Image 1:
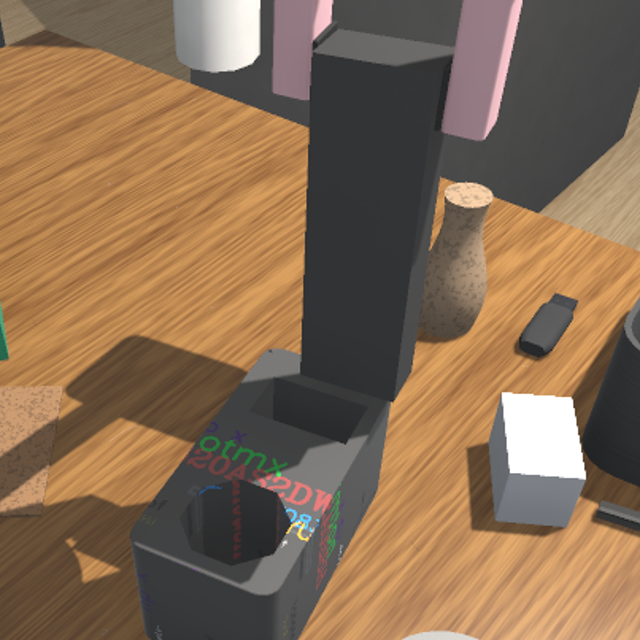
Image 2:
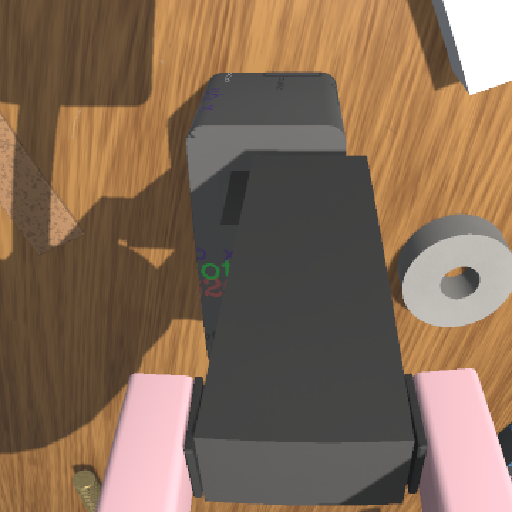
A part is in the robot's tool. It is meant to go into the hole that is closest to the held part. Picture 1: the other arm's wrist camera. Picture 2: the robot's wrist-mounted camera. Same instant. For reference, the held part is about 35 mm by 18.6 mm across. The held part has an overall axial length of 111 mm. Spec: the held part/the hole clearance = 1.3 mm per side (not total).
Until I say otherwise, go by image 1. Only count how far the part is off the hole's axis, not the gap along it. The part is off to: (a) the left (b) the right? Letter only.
b

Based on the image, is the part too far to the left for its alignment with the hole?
No

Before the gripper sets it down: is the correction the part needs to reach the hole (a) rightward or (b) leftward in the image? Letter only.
b

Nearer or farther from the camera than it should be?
farther

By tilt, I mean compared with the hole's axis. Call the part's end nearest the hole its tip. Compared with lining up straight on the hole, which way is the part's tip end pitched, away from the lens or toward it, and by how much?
Toward the lens, 2°

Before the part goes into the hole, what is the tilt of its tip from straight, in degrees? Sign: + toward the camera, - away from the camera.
+2°
